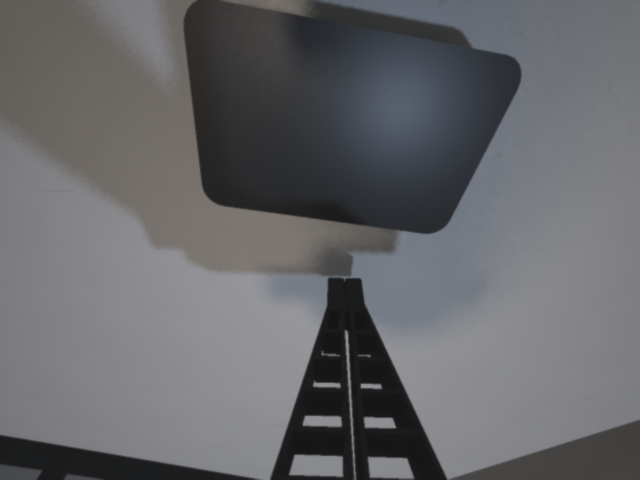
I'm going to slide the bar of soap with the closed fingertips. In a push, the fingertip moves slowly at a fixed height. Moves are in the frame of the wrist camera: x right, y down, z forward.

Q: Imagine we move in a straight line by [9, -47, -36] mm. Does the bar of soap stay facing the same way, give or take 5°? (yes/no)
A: no

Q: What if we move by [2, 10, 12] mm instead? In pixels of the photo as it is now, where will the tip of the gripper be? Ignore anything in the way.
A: [346, 302]
